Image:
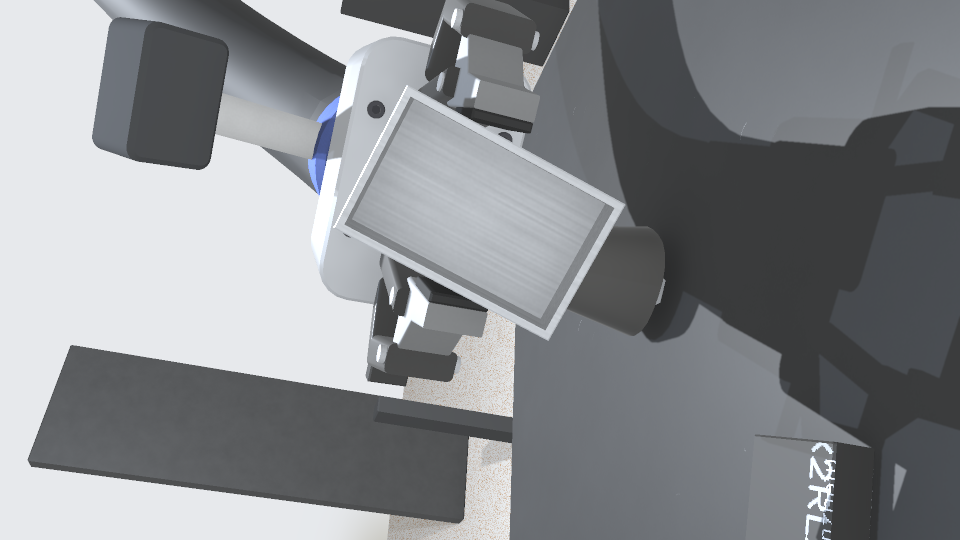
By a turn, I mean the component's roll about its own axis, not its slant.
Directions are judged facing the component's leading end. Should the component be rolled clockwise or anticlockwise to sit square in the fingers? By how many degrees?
15° anticlockwise

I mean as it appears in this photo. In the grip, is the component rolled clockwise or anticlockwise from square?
Clockwise
